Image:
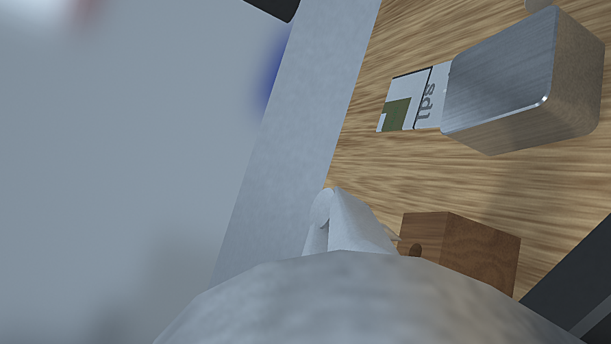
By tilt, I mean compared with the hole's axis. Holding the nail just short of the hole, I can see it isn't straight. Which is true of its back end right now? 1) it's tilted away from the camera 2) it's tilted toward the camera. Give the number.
2
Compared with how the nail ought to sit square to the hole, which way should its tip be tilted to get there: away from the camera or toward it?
Toward it
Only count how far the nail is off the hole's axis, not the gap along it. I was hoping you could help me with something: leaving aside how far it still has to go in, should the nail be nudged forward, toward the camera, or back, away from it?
back
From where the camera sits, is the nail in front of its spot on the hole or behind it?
in front
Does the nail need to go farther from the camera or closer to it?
Farther from the camera, by 11.7 mm.
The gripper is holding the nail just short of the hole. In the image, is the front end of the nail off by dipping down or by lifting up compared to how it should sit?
down
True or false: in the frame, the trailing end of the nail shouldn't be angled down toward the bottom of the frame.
False
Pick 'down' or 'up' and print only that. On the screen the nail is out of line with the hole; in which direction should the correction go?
down
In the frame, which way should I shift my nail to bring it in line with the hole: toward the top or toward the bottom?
bottom
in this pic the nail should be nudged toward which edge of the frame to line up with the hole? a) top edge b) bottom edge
b
